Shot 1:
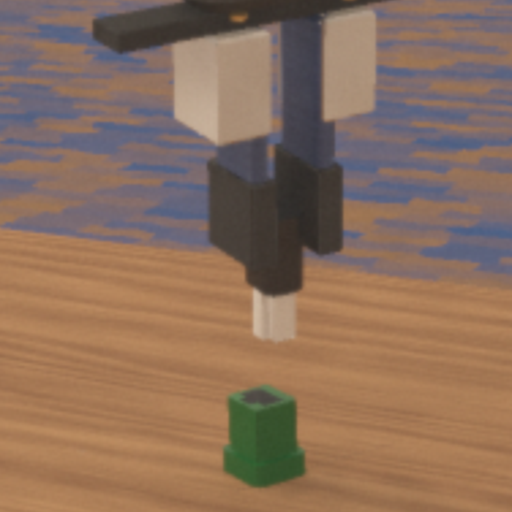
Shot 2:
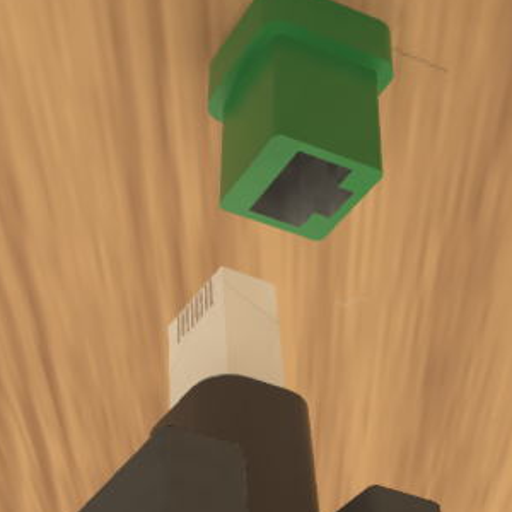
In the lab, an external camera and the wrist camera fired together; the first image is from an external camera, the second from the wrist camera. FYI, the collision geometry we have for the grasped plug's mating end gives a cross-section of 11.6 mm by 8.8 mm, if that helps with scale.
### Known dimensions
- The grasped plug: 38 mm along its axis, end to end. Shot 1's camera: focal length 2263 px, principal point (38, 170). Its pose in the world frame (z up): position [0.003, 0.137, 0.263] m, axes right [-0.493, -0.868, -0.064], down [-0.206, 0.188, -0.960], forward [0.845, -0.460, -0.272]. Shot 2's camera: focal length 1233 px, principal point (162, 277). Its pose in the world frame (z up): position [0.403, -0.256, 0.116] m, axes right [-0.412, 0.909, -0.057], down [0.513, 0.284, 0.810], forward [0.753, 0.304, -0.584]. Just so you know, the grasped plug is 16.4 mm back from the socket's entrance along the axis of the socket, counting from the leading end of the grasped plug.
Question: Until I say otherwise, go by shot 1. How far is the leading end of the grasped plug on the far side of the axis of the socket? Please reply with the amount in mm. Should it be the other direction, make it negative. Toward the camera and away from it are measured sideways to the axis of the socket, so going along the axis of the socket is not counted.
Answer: 7.5

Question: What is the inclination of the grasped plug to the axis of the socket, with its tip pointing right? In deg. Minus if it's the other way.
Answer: -2

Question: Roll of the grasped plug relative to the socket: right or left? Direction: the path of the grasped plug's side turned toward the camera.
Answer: left

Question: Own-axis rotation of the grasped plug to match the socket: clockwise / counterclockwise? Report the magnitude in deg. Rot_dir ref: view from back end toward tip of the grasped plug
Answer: counterclockwise, 4°

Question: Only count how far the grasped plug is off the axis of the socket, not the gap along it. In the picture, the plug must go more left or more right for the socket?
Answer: More left

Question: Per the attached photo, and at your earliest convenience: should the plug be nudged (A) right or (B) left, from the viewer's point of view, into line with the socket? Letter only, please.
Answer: B

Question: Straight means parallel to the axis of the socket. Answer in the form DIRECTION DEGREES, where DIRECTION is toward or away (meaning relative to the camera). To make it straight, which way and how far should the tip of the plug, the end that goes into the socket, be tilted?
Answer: toward 6

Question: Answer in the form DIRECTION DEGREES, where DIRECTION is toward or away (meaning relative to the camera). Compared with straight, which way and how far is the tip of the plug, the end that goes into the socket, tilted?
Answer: away 6
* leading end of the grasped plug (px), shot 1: (274, 333)
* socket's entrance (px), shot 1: (261, 397)
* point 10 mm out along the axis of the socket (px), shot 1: (260, 364)
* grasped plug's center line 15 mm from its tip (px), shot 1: (274, 285)
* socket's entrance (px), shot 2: (299, 190)
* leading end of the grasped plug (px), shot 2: (220, 304)
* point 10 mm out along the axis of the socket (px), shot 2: (300, 259)
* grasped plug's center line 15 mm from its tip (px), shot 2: (227, 419)
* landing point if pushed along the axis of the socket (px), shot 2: (224, 188)
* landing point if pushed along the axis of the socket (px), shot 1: (276, 386)

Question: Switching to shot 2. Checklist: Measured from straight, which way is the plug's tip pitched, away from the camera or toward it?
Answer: The tip is pitched 4° away from the camera.

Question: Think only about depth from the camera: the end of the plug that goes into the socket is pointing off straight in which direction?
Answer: Away from the camera
